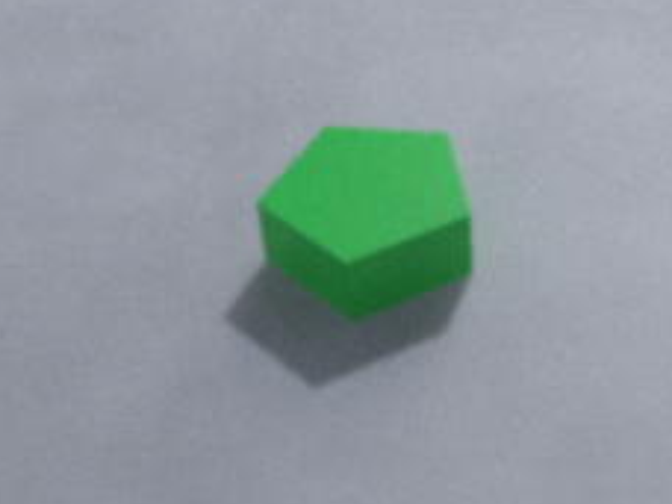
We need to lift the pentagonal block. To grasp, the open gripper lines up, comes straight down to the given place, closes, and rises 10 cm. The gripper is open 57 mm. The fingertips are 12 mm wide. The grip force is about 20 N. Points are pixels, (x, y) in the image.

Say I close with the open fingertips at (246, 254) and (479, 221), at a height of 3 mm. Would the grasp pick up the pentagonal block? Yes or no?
Yes
